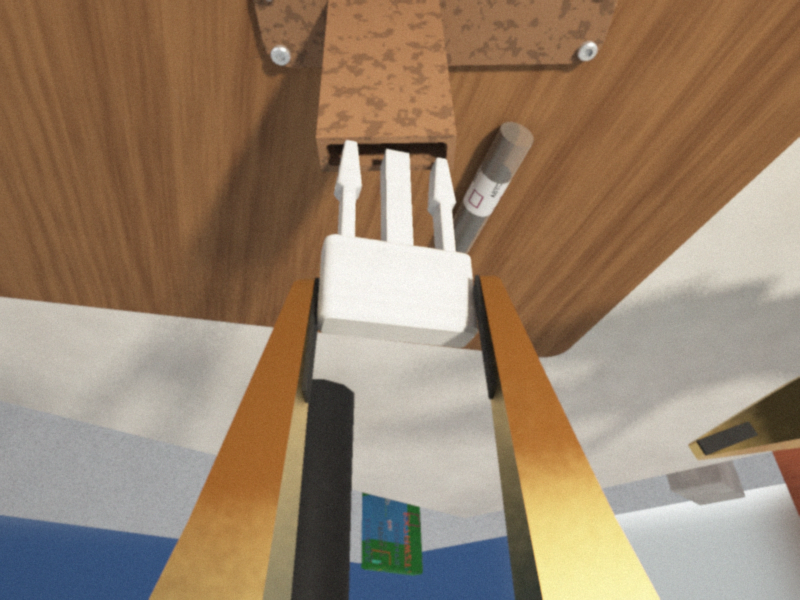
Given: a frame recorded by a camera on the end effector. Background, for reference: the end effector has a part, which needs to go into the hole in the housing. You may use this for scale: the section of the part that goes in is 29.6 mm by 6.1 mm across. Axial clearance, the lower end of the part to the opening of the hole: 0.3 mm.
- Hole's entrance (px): [387, 154]
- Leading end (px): [394, 158]
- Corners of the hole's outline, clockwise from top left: [325, 144], [447, 142], [446, 163], [328, 166]
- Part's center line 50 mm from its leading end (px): [398, 331]
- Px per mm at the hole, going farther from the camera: 3.1
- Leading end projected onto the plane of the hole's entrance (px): [394, 157]
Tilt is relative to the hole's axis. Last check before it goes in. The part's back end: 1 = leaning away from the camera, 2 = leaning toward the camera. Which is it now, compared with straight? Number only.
1
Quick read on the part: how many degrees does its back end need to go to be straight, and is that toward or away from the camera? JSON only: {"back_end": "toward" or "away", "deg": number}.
{"back_end": "toward", "deg": 3}
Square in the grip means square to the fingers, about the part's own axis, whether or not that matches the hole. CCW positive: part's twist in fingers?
-16°
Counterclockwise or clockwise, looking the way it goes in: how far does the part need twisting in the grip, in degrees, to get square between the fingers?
counterclockwise, 16 degrees
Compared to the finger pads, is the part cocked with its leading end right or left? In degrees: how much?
0°
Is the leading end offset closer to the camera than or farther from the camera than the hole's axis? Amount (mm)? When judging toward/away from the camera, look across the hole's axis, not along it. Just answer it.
Farther, 1 mm
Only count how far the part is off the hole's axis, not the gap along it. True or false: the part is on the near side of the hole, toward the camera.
False
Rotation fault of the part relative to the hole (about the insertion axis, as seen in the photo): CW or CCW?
CW
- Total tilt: 3°
